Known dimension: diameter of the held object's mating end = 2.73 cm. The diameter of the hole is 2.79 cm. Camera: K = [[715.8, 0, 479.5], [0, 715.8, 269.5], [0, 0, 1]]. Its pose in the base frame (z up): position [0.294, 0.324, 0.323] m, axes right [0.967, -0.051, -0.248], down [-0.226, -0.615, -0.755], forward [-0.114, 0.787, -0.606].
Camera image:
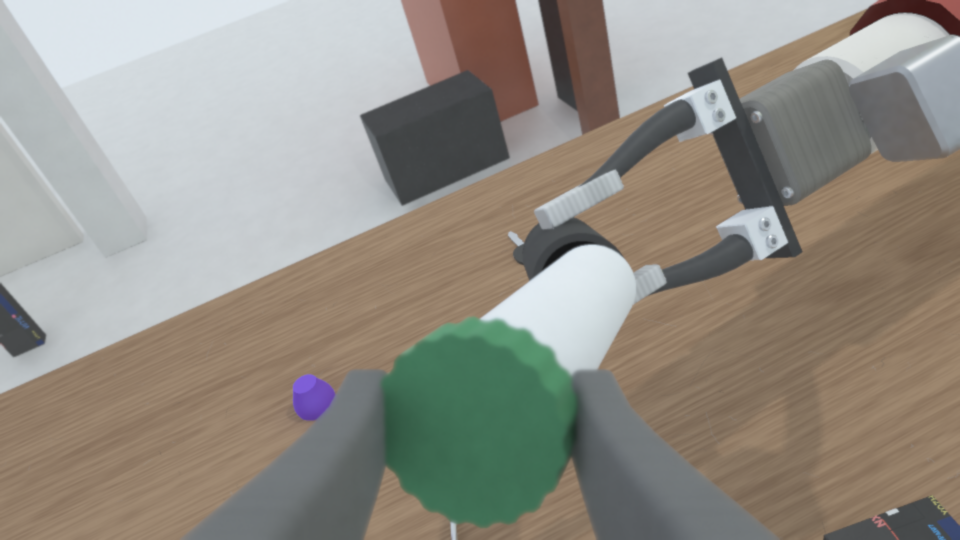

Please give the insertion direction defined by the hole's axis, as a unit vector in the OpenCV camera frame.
[0.00, -0.17, 0.98]
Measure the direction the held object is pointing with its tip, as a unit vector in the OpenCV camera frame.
[0.32, -0.18, 0.93]
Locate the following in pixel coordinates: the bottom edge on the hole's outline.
[579, 320]
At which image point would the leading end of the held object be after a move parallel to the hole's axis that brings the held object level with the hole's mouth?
[586, 277]
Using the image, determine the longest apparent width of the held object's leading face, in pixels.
77 px
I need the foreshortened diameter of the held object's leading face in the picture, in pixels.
73 px
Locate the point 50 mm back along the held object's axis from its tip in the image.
[558, 326]
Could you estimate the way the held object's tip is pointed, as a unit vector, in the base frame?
[0.25, 0.83, -0.51]
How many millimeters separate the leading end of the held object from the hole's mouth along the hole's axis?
Unclear from nearly end-on: probably 0 to 20 mm. A look from the side would settle it.
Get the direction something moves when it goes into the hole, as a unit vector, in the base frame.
[-0.07, 0.88, -0.47]
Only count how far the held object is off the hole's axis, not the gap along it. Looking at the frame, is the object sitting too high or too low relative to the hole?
Too high
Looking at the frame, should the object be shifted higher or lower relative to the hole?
Lower
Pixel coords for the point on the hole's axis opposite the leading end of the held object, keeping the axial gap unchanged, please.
[587, 290]
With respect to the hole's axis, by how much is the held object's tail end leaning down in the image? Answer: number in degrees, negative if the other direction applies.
1
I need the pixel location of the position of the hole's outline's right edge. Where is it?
[621, 281]
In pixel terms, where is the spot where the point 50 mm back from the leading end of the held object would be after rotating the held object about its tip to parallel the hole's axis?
[624, 325]
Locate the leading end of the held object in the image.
[593, 286]
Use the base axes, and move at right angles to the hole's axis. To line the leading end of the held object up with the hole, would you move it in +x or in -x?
-x
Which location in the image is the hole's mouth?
[580, 281]
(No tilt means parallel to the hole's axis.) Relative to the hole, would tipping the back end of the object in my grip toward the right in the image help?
Yes
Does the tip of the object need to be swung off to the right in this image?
No.
